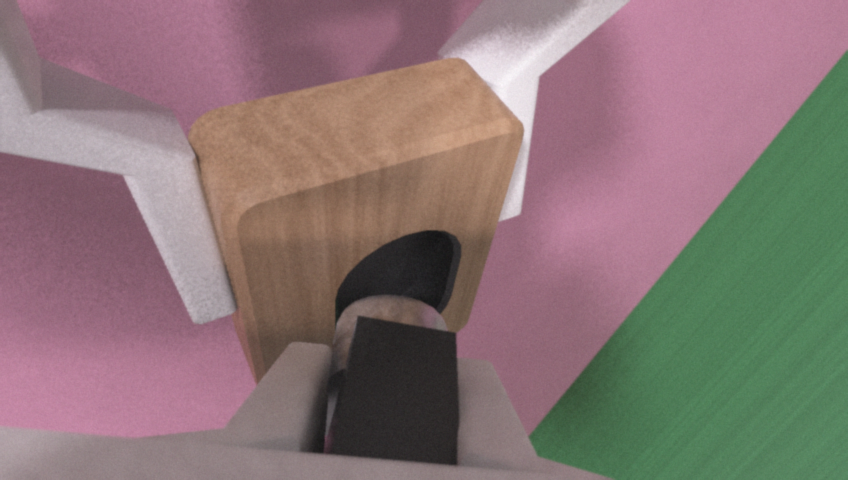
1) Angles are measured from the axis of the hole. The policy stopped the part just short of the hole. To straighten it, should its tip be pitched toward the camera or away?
Its tip should be pitched toward the camera.
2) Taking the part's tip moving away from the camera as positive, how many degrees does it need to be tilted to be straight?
-13.4°
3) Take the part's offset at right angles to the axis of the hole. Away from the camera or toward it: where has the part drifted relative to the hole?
Toward it
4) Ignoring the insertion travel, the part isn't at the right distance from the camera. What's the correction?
Move it farther from the camera.
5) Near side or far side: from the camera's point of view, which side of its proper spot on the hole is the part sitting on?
Near side
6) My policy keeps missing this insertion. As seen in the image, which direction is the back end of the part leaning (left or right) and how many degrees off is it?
Left, 28.4 degrees
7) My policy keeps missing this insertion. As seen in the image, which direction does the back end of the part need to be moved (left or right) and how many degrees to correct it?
Right, 28.4 degrees
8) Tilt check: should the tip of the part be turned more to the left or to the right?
left
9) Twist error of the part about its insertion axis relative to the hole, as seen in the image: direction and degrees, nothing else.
clockwise 7.6°
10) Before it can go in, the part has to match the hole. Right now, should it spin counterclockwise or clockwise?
counterclockwise
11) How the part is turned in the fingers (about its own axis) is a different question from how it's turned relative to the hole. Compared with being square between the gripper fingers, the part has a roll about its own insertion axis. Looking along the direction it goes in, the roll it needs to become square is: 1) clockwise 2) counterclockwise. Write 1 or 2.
2
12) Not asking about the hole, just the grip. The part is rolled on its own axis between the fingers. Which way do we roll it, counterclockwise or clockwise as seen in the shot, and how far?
Counterclockwise, 7.6°
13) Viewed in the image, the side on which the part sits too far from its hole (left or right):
Left
